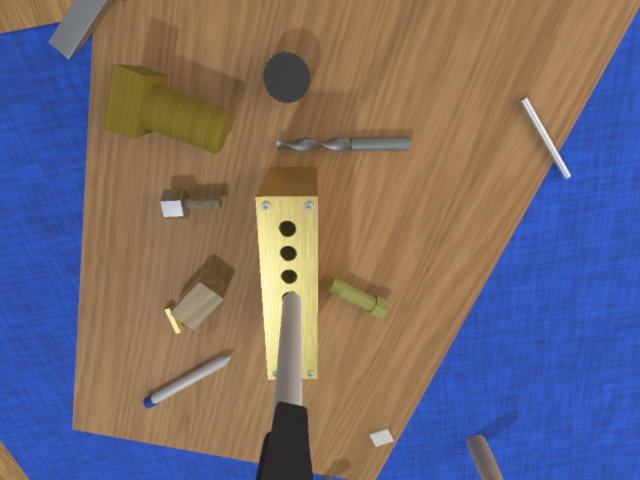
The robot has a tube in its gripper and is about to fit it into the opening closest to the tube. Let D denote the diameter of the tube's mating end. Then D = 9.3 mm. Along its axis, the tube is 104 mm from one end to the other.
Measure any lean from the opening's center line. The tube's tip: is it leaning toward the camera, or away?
away
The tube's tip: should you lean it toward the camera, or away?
toward
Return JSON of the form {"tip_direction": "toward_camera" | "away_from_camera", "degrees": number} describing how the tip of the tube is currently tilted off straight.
{"tip_direction": "away_from_camera", "degrees": 2}
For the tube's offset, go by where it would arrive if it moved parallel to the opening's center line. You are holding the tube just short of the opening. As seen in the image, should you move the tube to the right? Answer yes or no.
No
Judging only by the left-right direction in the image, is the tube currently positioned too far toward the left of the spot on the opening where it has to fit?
No
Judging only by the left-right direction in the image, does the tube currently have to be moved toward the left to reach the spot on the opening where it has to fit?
Yes
